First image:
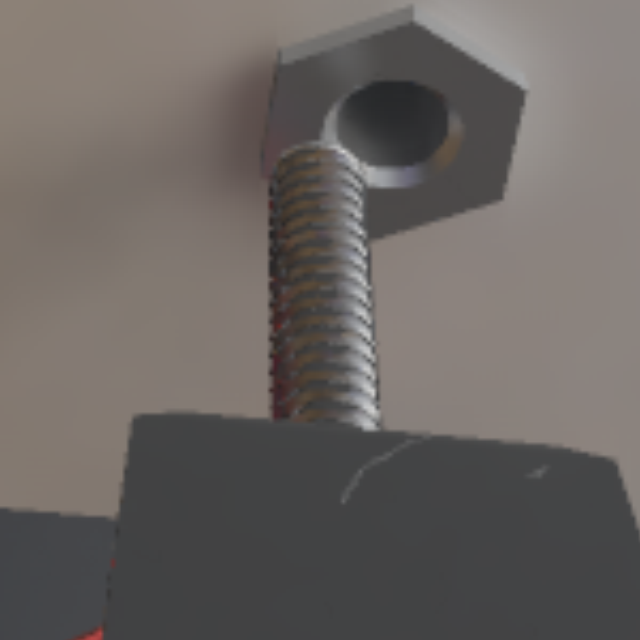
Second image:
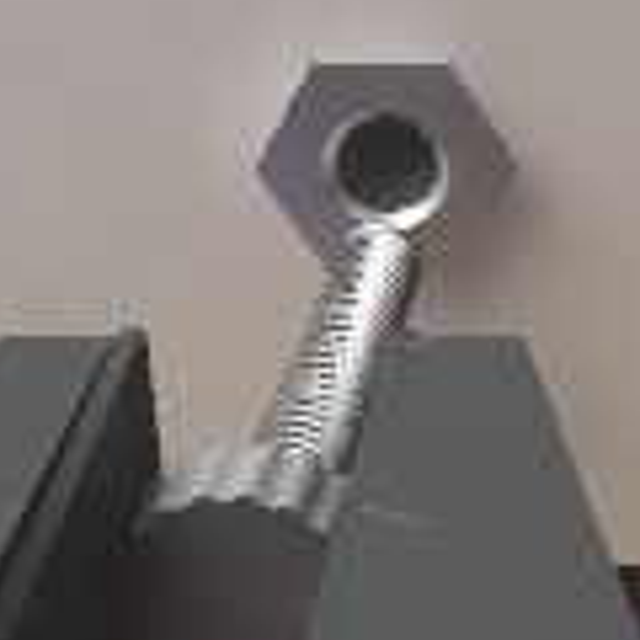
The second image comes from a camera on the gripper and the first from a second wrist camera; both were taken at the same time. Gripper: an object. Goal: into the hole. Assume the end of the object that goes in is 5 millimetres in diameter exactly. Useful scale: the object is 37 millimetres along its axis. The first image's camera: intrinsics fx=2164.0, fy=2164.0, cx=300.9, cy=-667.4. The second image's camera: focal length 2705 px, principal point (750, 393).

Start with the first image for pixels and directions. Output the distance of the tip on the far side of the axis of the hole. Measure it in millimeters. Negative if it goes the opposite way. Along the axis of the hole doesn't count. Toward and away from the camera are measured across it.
-0.7
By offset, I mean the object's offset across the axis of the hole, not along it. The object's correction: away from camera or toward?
Away from the camera.
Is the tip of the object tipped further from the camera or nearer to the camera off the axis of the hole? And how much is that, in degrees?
3.0° further
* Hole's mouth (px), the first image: (392, 134)
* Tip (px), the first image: (317, 177)
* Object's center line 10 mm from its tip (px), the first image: (322, 328)
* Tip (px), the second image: (383, 260)
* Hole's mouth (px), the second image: (385, 170)
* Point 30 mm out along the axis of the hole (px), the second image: (310, 421)
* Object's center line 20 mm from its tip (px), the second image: (314, 428)
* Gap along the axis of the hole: 3.5 mm
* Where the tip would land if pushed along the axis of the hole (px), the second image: (390, 234)
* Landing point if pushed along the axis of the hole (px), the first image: (316, 127)
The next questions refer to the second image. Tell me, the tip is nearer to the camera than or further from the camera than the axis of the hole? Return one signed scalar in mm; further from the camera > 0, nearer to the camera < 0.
3.8
